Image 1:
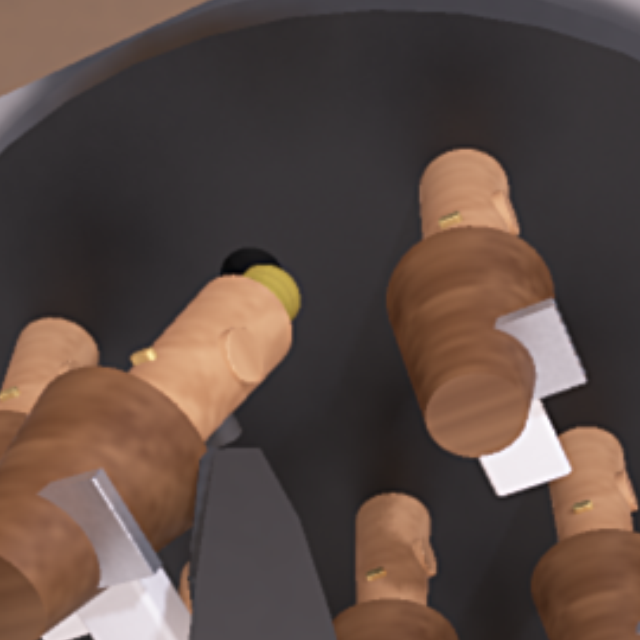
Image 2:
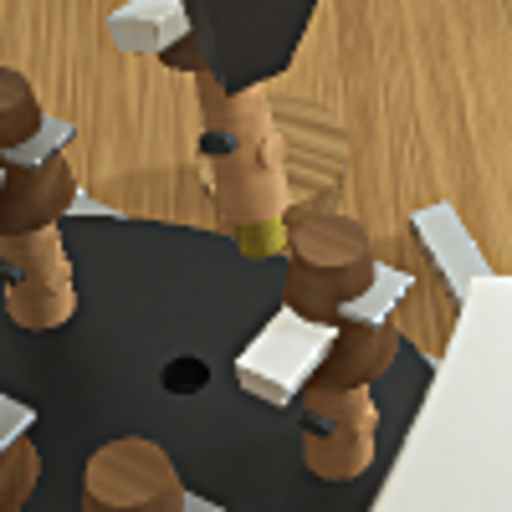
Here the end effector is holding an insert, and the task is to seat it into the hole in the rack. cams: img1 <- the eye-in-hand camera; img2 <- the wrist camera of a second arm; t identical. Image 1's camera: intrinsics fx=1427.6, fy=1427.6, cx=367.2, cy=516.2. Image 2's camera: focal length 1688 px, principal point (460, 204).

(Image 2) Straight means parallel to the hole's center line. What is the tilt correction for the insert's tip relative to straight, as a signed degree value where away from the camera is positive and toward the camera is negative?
+19°
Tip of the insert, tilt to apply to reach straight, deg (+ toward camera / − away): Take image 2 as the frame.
-19°
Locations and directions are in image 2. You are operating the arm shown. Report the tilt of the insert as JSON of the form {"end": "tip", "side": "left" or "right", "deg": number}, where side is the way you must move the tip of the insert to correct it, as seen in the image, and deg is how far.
{"end": "tip", "side": "left", "deg": 6}
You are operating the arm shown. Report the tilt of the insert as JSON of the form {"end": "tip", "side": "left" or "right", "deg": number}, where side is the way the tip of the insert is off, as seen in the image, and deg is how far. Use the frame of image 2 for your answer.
{"end": "tip", "side": "right", "deg": 6}
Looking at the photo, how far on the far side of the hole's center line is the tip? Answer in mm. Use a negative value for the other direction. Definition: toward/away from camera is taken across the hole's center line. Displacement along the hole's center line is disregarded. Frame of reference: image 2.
1.1
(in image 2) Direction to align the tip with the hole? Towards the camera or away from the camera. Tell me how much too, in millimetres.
1.1 mm towards
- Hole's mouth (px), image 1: (251, 275)
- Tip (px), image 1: (271, 293)
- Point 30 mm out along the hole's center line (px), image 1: (229, 403)
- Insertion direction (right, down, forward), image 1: [0.03, -0.63, 0.77]
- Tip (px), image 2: (263, 247)
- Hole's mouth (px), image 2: (185, 375)
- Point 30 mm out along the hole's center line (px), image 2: (168, 253)
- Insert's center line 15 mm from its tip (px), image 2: (245, 163)
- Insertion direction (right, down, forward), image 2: [-0.03, 0.70, 0.71]
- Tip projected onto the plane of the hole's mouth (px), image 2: (271, 360)
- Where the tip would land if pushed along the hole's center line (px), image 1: (288, 181)
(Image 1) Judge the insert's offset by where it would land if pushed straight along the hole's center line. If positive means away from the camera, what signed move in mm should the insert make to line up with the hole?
+14.5 mm
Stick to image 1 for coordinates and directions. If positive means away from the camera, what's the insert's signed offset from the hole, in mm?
-14.5 mm
